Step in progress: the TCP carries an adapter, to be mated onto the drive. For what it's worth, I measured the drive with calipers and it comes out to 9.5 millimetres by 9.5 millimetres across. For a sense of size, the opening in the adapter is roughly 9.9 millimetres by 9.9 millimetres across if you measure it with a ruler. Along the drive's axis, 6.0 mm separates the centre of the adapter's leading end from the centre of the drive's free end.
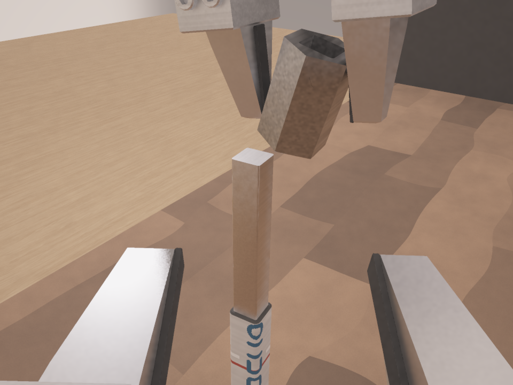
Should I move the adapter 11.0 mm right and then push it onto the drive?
Not yet. That move goes the wrong way. Swing the adapter's rear end 13° left and 10° away from the camera, pivoting on its leading end. Move the adapter 11.0 mm left. Then slide it straight on.

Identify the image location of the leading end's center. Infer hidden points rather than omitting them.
[291, 138]

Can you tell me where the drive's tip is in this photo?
[252, 156]

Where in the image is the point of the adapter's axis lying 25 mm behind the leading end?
[318, 58]

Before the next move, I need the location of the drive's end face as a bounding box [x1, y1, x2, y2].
[230, 147, 274, 166]

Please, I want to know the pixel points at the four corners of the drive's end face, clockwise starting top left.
[230, 158], [247, 147], [274, 154], [259, 166]

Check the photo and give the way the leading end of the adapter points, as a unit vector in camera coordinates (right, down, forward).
[-0.24, 0.75, 0.62]

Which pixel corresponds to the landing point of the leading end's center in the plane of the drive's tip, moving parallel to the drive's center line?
[290, 157]
